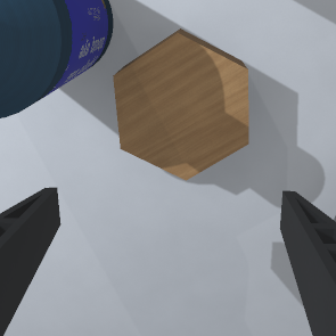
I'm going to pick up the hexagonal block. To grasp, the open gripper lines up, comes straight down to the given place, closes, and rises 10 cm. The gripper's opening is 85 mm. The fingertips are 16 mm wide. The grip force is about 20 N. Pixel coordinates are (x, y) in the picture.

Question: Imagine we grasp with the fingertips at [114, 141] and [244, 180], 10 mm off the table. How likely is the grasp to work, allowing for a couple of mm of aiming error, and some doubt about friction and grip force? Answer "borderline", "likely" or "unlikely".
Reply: borderline
